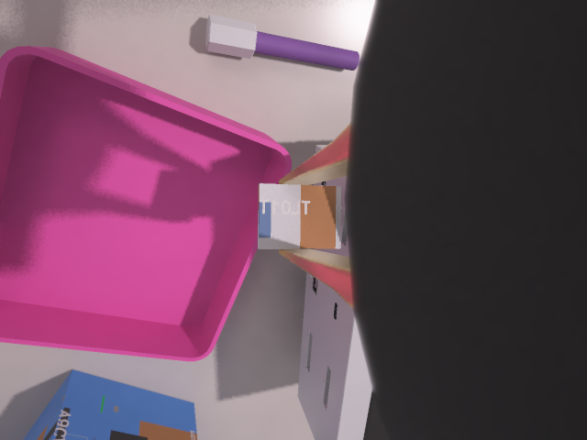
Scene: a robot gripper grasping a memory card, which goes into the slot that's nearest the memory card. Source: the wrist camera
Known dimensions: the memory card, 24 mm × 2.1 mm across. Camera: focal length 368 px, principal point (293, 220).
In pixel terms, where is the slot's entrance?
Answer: (346, 214)

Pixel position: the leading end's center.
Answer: (340, 217)

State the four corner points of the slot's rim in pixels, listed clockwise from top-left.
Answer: (347, 181), (352, 184), (345, 246), (341, 241)

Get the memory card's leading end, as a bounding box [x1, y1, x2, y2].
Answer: [338, 186, 341, 248]

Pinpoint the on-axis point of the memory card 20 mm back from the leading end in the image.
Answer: (290, 216)

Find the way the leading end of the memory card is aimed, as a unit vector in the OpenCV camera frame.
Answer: [0.97, 0.01, 0.25]

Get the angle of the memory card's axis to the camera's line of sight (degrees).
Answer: 68

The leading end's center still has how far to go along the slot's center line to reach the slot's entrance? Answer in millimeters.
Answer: 4 mm

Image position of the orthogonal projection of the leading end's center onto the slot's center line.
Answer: (337, 215)

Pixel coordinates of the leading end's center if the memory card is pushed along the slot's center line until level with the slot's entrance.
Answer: (349, 216)

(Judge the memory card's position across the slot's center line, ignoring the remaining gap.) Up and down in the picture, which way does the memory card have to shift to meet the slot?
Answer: Up

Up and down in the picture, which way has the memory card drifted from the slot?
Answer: Down

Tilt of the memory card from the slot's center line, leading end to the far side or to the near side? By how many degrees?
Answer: 3 degrees to the near side

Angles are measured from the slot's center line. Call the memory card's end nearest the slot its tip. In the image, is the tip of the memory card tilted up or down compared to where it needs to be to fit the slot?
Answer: down

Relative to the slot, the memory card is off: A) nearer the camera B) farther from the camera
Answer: A

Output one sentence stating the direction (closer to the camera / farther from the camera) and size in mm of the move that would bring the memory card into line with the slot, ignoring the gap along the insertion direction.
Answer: Move it 2 mm farther from the camera.

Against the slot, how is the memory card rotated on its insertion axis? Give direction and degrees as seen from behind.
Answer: Anticlockwise 23°

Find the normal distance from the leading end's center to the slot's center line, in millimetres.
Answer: 2
